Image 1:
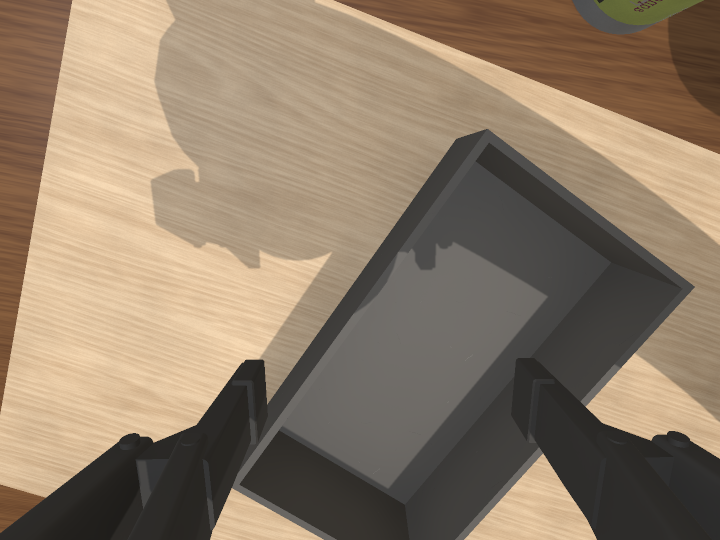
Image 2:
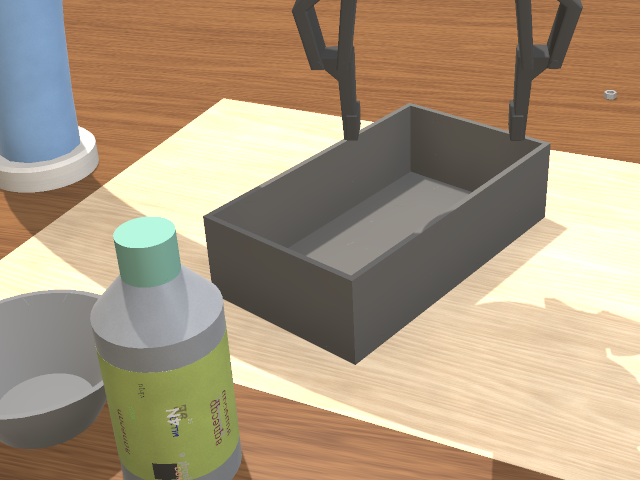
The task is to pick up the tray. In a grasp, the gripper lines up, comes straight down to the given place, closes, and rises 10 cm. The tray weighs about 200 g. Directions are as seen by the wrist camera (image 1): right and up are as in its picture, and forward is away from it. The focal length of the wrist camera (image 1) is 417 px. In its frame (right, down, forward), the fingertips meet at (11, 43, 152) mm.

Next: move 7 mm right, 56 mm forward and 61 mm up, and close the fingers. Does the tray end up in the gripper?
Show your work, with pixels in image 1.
Open fingertips: (306, 235) and (486, 233)
Their height above the table: 37 mm
Way in: clear.
The fingers overlap it by 22 mm from their tips.
Width at the pads: 19 mm
Once gripped, the pads press on it head-on.
Weight: about 200 g
Center of mass: (433, 358), 77 mm horizontally from the middle of where it's gripped
The pads can hold that.
Answer: Yes

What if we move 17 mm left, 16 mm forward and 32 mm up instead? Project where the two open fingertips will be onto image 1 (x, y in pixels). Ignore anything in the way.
(233, 298) and (456, 297)

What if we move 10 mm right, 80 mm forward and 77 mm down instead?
(317, 486) and (479, 485)

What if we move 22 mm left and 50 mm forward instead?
(243, 359) and (429, 358)
